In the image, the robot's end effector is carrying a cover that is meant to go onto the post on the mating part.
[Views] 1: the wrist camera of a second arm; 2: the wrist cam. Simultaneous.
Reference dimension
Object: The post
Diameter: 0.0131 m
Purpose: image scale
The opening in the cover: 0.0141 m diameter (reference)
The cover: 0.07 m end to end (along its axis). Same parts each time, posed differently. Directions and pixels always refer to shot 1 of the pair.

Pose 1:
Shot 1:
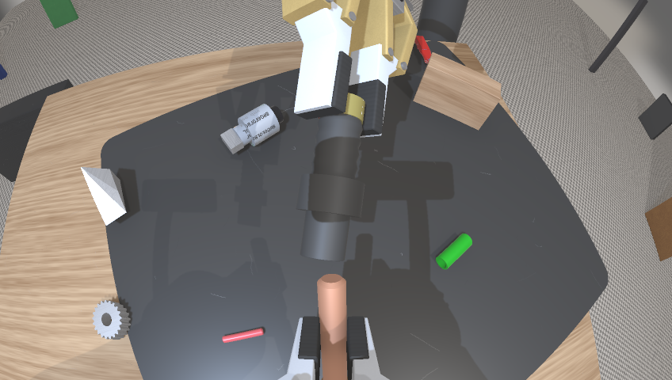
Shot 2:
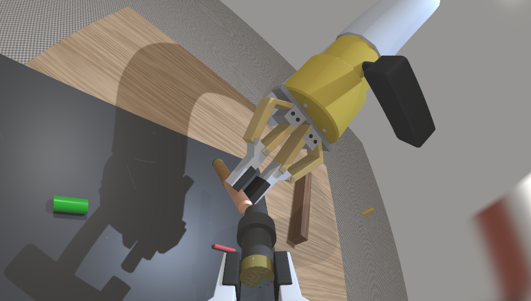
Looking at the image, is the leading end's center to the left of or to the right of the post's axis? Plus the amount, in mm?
3.7 mm left
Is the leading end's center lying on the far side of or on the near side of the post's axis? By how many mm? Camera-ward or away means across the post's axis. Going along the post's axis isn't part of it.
3.2 mm to the near side
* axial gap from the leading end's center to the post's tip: 11.7 mm

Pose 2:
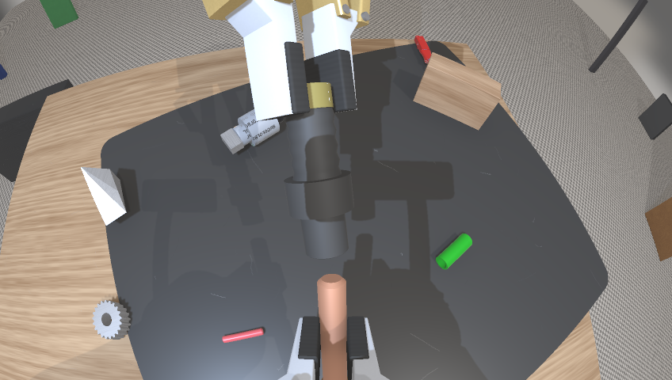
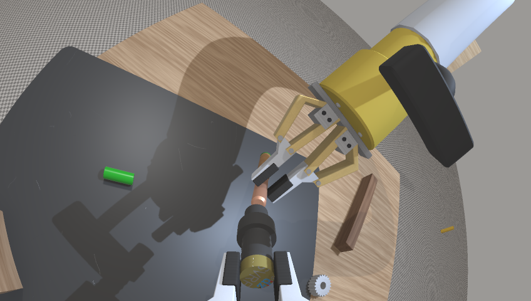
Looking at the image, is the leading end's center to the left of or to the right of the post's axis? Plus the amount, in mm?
1.5 mm left
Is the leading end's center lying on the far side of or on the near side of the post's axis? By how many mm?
2.5 mm to the far side
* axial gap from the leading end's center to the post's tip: 12.7 mm

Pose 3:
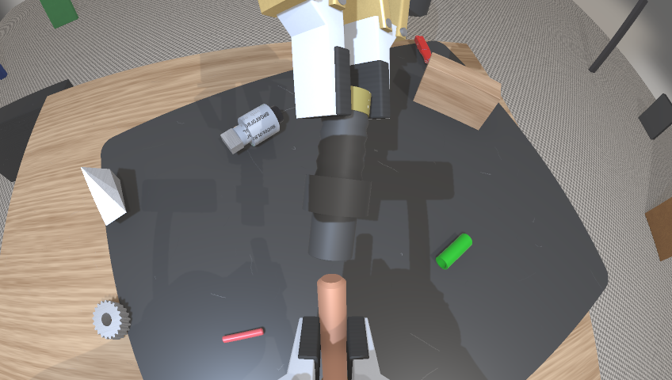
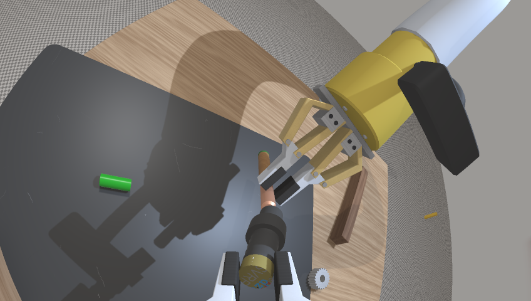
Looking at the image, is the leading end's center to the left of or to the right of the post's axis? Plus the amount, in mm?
0.3 mm left
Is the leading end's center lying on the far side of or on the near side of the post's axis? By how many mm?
1.7 mm to the near side
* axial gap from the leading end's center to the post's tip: 12.0 mm

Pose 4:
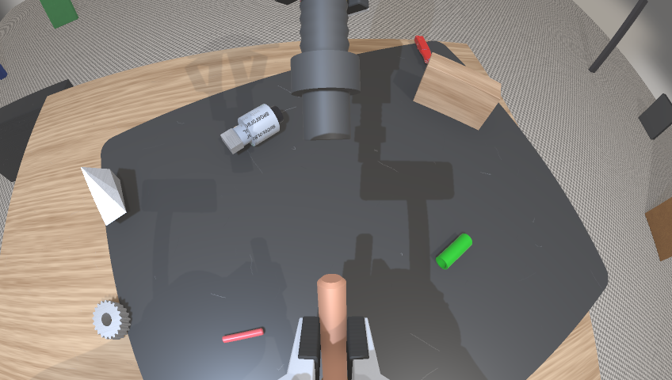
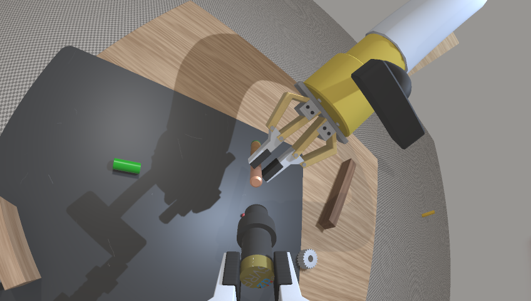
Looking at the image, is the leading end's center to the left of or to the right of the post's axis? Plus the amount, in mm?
0.0 mm
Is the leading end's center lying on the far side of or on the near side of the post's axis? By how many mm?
0.0 mm
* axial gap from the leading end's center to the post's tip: 60.4 mm
